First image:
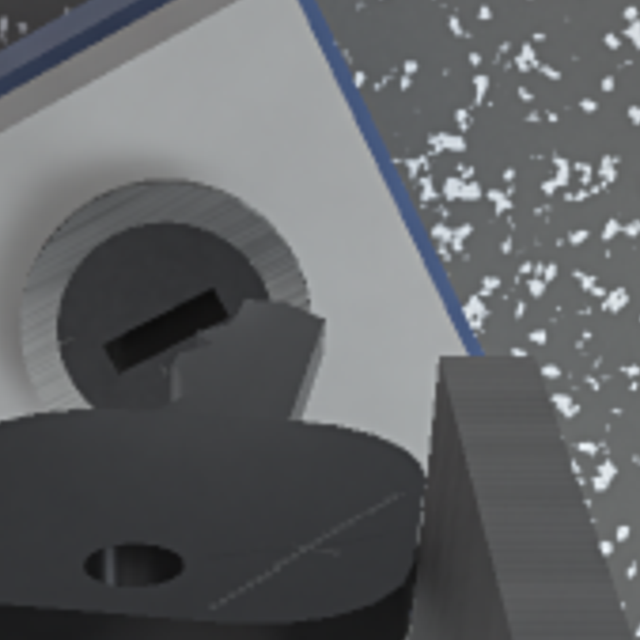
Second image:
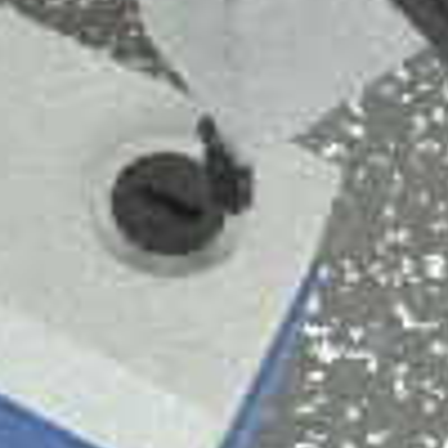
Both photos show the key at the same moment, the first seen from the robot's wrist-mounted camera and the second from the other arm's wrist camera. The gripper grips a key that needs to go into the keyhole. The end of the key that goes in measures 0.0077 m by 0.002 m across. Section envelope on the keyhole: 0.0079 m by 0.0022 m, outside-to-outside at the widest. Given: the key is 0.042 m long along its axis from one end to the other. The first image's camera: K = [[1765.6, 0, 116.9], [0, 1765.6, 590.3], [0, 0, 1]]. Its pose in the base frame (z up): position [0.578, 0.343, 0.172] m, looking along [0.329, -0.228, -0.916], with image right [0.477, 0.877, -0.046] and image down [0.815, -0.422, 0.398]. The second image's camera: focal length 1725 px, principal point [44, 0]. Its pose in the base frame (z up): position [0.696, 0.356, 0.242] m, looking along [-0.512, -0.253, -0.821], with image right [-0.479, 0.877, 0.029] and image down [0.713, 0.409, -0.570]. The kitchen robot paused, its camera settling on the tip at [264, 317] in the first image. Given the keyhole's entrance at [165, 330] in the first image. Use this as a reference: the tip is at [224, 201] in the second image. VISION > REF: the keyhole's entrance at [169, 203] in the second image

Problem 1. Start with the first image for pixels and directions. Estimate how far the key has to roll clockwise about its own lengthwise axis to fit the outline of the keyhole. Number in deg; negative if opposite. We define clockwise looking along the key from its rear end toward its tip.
-28.1
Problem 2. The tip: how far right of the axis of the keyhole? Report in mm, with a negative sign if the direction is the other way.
5.9
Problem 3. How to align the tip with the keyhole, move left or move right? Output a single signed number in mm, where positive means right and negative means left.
-5.9
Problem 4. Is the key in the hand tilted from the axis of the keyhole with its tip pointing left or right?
Right
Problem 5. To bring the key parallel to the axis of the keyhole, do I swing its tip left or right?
Left
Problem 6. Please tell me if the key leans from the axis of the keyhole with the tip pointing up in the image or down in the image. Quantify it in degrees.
2.6 degrees up
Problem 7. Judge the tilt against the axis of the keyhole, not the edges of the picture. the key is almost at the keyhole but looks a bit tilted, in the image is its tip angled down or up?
its tip is angled up.
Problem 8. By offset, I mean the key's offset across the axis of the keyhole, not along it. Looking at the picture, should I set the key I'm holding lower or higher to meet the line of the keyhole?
lower
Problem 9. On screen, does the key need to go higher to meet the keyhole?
No
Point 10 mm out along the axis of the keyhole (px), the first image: [161, 376]
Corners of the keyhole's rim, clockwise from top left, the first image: [101, 344], [213, 286], [229, 317], [118, 374]
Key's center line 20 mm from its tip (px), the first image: [208, 438]
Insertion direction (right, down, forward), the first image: [0.05, -0.40, 0.92]
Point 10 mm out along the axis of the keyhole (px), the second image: [177, 160]
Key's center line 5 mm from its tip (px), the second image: [224, 176]
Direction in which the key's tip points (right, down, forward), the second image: [0.10, 0.66, 0.75]
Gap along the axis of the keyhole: 7.0 mm
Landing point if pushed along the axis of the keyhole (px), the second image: [218, 230]
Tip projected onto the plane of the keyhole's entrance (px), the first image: [260, 288]
